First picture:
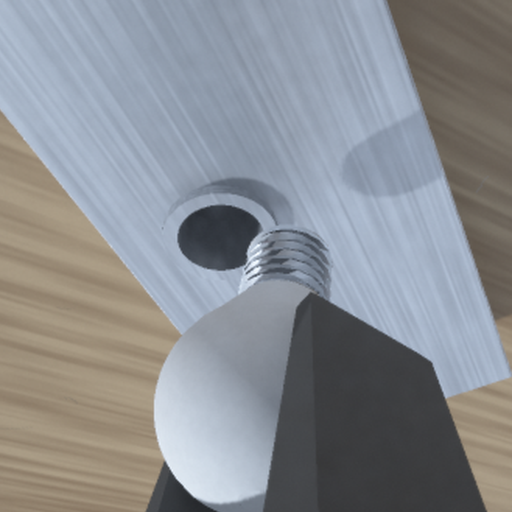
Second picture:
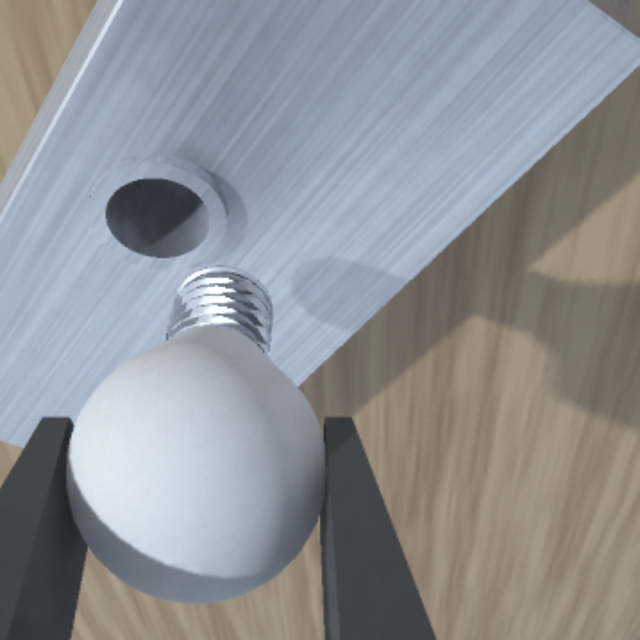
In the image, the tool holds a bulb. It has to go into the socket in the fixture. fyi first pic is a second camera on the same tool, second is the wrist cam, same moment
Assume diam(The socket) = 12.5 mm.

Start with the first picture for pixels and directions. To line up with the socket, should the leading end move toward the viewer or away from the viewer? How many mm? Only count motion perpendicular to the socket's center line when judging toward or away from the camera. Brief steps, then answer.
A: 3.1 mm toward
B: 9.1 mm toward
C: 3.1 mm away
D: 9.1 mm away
The first picture: leading end at (290, 257), socket at (221, 238)
The second picture: leading end at (224, 304), socket at (158, 219)
Let g be the gap along the axis, d the offset away from the first picture's camera, and s the offset to the right in the first picture
s ≈ 9.4 mm
In the first picture it looks 2.7 mm out along the axis: 0.65 g + 0.76 d - 0.05 s = 2.7
In the second picture it looks 9.0 mm across the axis (right is positive): -0.69 d + 0.73 s = 9.0
Solving: g = 8.5 mm, d = -3.1 mm
Answer: C
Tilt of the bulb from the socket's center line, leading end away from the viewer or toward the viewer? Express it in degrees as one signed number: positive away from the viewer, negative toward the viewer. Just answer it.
3
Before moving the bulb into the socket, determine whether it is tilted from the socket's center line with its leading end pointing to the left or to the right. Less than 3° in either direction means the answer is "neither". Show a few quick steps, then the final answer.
Leading end at (290, 257)
30 mm back along its center line: (265, 429)
If it were straight, that would be at (312, 438)
The difference has a component of 46.0 px to the left
At about 9.19 px/mm, that's 46.0 / 9.19 = 5.0 mm
Its back end leans asin(5.0 / 30) = 10° that way, so its leading end points to the right
Answer: Right
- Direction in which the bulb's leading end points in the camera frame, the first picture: [0.02, -0.66, 0.75]
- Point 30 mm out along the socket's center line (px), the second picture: (132, 421)
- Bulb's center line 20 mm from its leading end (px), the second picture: (205, 421)
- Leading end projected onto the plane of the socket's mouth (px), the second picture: (226, 255)
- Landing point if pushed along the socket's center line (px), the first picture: (285, 218)
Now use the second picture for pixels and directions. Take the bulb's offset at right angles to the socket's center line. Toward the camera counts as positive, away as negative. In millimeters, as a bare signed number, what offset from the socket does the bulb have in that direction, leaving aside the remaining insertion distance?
-4.7
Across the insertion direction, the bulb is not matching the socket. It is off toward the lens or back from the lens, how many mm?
Back from the lens, 4.7 mm.
